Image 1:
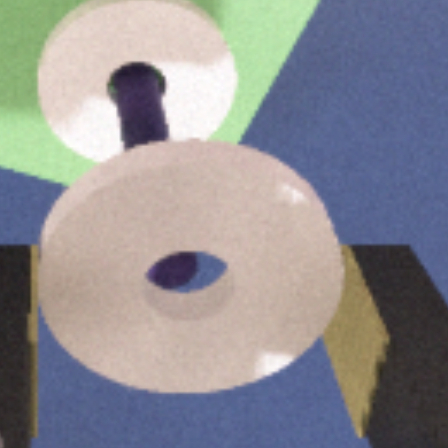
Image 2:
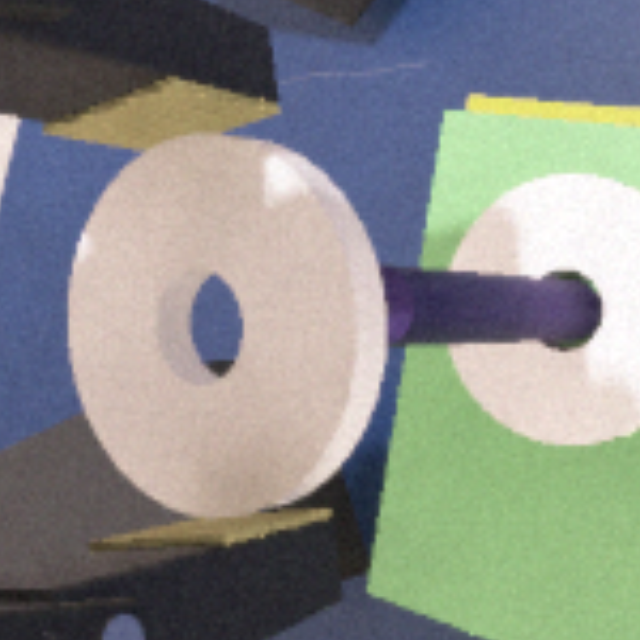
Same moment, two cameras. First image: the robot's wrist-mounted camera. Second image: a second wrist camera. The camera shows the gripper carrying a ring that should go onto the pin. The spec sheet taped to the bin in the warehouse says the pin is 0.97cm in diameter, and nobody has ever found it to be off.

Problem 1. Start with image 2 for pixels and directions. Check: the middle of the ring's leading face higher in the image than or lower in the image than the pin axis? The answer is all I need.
Lower
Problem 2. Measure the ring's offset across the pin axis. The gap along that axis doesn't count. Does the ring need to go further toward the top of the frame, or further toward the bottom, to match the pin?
Further toward the top
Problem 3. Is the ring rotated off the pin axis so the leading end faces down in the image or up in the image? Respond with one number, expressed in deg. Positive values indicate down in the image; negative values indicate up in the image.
-2
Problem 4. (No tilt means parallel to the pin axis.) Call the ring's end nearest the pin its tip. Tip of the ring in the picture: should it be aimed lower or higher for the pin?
lower
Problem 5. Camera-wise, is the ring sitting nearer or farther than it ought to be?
farther
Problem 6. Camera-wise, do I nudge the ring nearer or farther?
nearer
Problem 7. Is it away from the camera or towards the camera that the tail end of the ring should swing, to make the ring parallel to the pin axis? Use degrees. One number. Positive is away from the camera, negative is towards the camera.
-1
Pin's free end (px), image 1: (170, 276)
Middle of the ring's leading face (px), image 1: (184, 258)
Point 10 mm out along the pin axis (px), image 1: (179, 323)
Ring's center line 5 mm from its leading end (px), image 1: (188, 283)
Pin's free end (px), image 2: (368, 305)
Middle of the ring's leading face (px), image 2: (231, 324)
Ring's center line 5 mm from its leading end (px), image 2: (202, 326)
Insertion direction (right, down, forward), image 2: [0.57, 0.00, 0.82]
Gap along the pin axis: 10 mm
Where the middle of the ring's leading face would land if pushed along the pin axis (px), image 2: (282, 324)
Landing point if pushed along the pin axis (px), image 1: (175, 215)
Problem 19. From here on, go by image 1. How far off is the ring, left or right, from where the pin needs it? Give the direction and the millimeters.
2 mm right
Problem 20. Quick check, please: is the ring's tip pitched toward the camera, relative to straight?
No
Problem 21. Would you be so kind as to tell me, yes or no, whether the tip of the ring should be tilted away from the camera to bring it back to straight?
No
